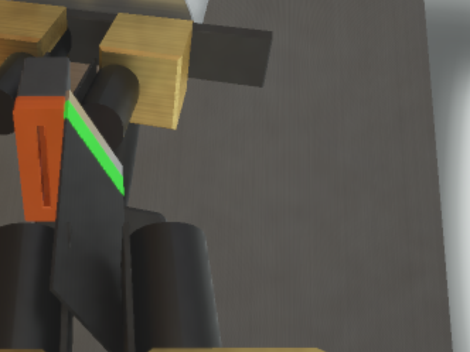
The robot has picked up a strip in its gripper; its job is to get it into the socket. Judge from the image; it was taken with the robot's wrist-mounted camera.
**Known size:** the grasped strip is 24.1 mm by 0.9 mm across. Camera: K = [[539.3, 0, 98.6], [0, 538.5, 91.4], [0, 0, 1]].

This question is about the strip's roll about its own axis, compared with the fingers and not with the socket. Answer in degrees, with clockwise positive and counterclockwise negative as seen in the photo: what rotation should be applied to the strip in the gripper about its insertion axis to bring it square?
+29°
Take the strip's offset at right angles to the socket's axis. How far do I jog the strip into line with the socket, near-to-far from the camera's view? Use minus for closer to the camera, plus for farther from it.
+12.9 mm
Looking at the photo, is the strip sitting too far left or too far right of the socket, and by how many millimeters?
Too far right, 11.2 mm
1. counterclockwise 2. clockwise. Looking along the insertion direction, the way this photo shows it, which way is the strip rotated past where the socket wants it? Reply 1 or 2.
1
